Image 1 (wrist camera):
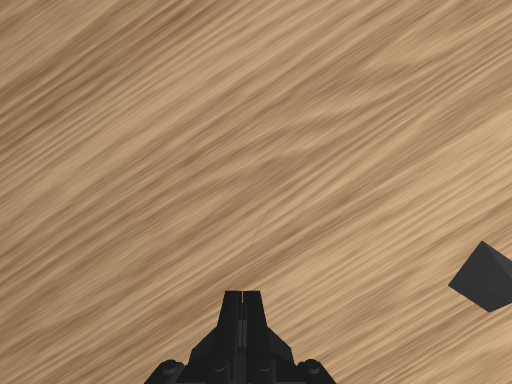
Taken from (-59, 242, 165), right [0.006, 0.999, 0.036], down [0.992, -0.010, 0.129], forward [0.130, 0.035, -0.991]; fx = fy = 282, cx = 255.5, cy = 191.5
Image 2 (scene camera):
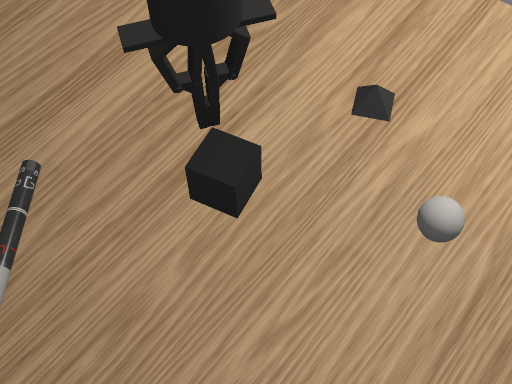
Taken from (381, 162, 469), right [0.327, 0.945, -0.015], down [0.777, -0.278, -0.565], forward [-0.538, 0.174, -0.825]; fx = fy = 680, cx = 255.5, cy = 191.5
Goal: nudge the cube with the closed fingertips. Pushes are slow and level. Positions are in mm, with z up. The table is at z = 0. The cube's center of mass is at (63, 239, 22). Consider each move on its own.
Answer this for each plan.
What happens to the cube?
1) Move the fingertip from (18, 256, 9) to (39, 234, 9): It slides, and turns counterclockwise by about 25° (seen from above).
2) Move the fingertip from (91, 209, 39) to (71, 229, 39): It slides along with almost no turn.
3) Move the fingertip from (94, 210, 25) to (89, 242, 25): It slides, and turns counterclockwise by about 30° (seen from above).
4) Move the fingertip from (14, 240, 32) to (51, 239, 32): It slides along with almost no turn.
